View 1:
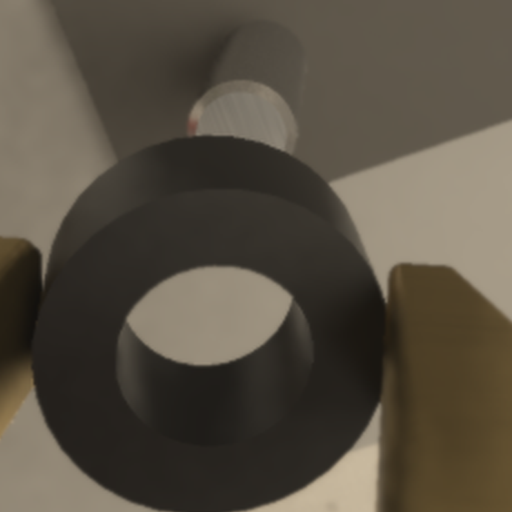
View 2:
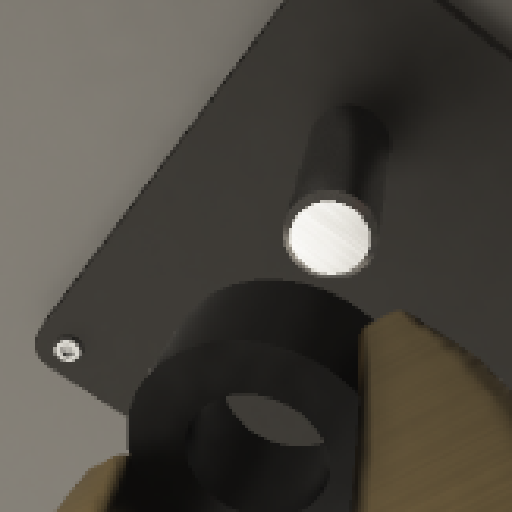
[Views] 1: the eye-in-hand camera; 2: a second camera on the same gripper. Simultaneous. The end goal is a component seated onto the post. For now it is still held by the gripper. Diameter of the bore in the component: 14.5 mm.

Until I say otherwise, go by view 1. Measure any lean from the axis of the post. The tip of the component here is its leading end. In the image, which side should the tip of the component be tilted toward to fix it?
Right
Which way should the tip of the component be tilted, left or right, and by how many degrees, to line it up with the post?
Right, 9 degrees
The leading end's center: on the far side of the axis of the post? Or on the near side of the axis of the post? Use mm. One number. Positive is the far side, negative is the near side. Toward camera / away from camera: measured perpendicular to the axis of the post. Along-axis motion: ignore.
0.6
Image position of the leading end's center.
(207, 285)
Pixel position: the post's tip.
(241, 135)
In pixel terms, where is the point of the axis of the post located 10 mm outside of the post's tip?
(233, 162)
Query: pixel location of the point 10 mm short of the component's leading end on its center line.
(213, 342)
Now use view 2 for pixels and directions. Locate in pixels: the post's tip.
(330, 238)
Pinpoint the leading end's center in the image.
(289, 389)
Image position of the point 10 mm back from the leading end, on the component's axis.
(263, 443)
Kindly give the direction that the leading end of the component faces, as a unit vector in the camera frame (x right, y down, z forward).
[0.18, -0.51, 0.84]
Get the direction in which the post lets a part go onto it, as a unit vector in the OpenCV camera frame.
[0.03, -0.47, 0.88]
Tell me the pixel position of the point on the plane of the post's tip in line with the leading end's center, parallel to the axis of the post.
(323, 235)
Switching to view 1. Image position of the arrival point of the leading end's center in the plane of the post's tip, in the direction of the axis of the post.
(246, 142)
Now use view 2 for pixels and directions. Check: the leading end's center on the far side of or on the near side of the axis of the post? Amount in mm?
Near side, 0.1 mm
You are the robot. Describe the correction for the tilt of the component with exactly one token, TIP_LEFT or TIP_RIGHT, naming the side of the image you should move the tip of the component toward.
TIP_LEFT
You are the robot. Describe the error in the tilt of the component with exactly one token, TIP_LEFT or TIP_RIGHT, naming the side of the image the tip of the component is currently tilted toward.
TIP_RIGHT
